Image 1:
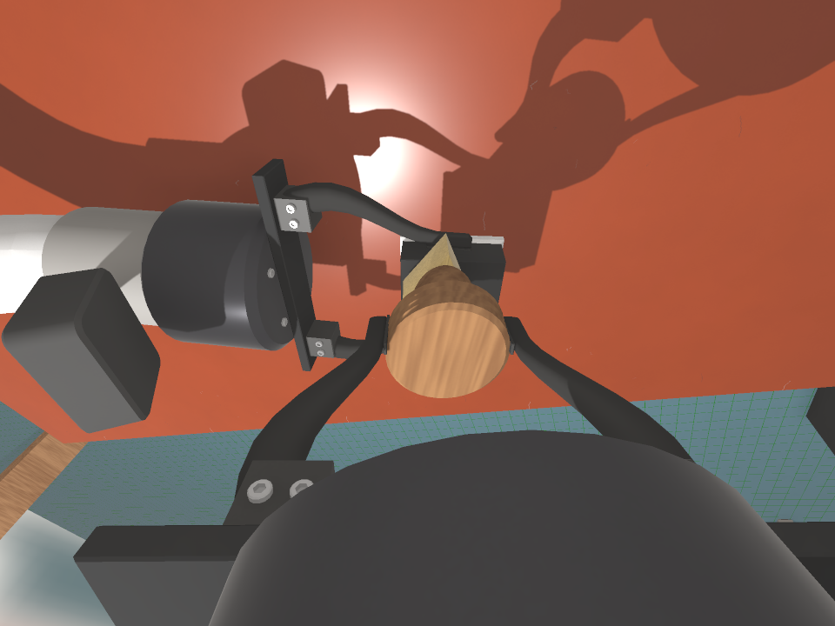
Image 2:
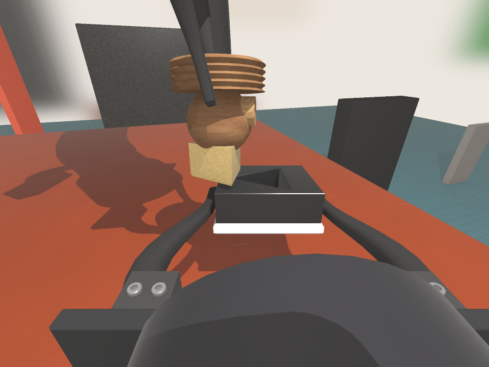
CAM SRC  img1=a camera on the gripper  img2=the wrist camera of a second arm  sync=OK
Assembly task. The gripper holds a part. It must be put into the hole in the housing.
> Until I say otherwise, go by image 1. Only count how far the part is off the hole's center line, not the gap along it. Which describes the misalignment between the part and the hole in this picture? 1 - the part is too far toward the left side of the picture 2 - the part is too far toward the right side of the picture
1

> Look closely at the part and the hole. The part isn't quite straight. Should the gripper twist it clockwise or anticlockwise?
anticlockwise

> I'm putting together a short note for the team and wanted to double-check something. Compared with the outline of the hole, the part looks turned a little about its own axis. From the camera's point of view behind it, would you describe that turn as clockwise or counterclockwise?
Clockwise

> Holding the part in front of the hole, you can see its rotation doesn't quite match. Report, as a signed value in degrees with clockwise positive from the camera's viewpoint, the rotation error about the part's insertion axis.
+7 degrees

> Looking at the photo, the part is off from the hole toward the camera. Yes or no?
Yes

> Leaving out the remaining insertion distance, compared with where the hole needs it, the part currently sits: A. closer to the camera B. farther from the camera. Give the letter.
A

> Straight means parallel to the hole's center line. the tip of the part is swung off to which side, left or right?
left
